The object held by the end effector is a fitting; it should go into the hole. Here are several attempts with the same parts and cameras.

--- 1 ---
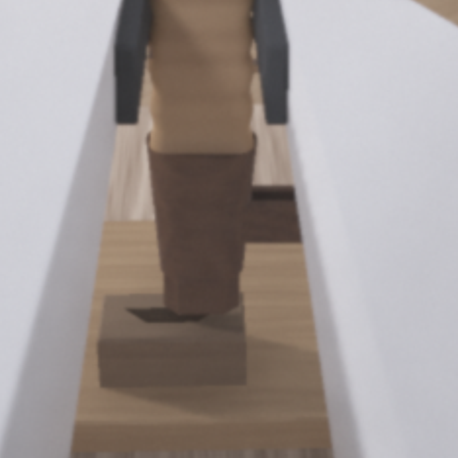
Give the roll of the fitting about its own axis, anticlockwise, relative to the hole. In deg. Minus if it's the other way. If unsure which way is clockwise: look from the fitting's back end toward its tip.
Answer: 0

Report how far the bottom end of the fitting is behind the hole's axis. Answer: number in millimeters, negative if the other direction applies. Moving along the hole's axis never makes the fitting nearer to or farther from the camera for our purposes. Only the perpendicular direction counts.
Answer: 0

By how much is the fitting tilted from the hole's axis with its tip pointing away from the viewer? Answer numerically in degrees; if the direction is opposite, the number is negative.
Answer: -6
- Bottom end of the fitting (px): (201, 310)

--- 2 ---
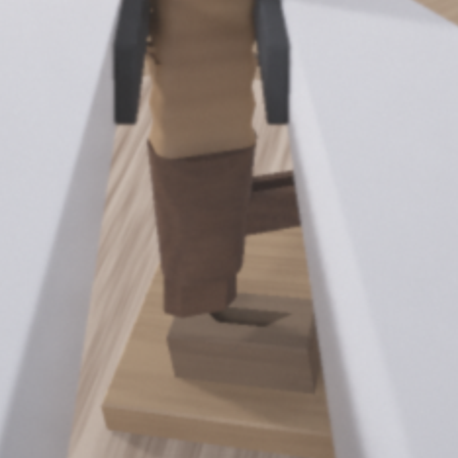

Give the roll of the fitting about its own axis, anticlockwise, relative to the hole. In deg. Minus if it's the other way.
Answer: +33

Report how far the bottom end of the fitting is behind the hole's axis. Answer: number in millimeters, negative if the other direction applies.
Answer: 0

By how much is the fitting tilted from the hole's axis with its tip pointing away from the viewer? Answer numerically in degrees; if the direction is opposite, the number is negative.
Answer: -9
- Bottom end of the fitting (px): (202, 310)

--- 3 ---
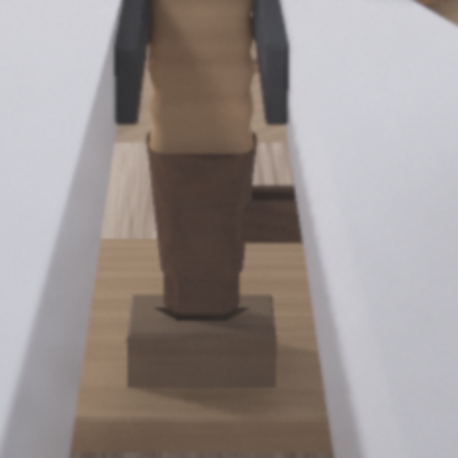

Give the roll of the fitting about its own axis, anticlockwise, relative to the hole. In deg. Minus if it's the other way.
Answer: 0

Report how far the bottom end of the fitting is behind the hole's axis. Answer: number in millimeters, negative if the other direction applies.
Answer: 0

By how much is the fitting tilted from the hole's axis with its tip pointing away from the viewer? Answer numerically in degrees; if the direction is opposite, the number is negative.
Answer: 0
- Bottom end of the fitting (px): (201, 310)

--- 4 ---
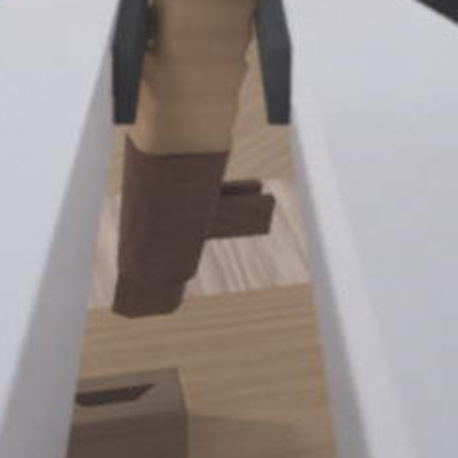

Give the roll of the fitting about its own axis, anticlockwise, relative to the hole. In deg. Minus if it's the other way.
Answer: +13

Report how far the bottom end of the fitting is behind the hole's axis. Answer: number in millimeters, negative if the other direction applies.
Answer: +1

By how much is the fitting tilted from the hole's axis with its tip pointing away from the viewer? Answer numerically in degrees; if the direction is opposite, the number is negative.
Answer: -1
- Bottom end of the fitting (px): (149, 312)

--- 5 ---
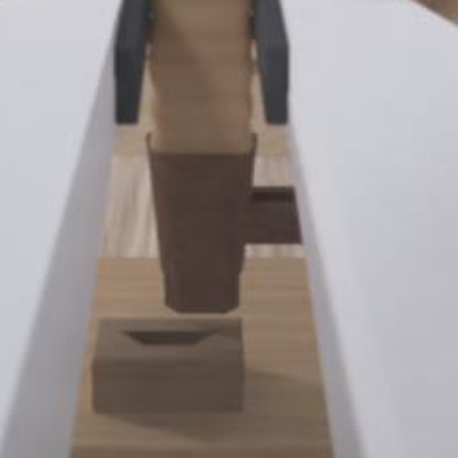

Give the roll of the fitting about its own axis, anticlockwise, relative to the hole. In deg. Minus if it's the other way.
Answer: -2

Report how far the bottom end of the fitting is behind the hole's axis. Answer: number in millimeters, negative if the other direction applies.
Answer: +3

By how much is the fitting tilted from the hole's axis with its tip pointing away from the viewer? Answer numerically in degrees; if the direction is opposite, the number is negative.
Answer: 0
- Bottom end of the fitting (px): (201, 310)

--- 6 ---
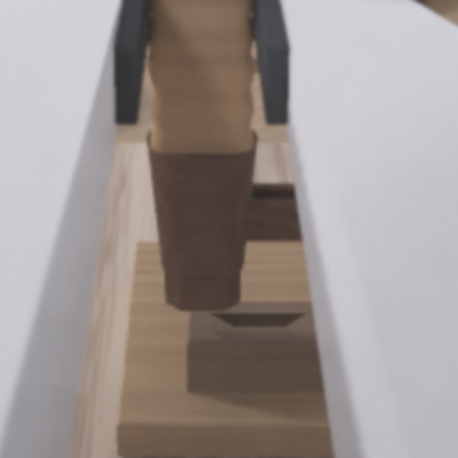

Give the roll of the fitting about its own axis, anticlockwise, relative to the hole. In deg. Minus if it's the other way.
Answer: 0

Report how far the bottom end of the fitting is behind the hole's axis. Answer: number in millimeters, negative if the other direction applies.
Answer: -1

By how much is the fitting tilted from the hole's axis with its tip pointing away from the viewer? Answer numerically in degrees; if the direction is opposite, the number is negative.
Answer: 0
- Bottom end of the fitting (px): (202, 307)

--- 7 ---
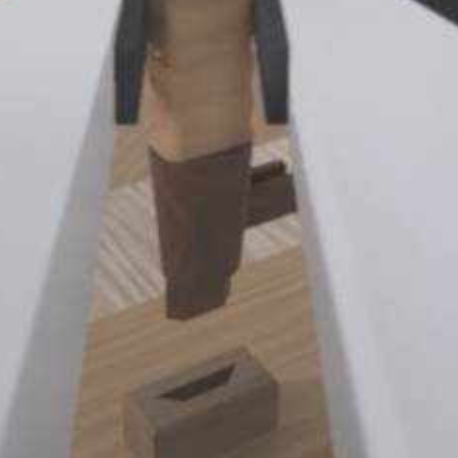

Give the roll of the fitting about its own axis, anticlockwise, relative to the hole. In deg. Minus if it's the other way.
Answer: 0

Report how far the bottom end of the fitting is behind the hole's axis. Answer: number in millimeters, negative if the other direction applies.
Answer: 0

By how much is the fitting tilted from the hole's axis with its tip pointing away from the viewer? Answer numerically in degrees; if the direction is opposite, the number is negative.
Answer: 0
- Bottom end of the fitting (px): (202, 310)

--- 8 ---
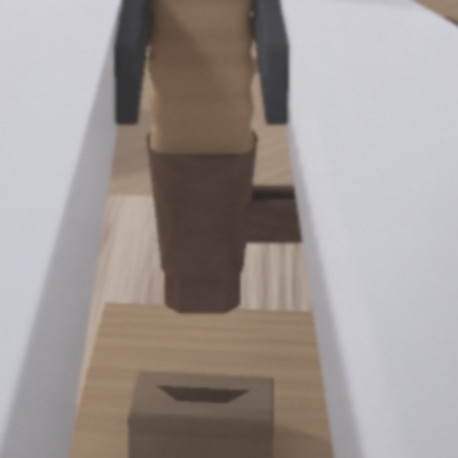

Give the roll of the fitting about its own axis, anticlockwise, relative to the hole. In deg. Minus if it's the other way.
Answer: +4

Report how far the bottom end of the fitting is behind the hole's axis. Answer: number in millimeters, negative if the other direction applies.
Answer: 0

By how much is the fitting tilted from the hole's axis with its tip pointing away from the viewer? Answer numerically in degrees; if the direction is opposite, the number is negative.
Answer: 0
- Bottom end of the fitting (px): (202, 310)
